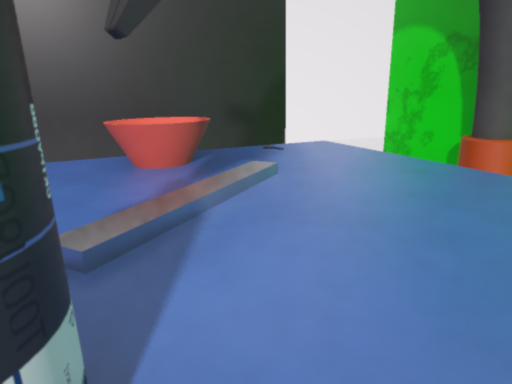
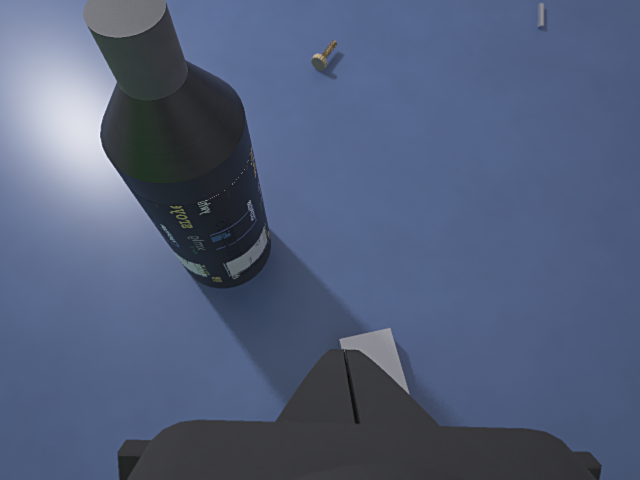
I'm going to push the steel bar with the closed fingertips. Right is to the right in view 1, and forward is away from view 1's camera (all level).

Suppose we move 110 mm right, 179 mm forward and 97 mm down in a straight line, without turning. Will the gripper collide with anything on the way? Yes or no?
No
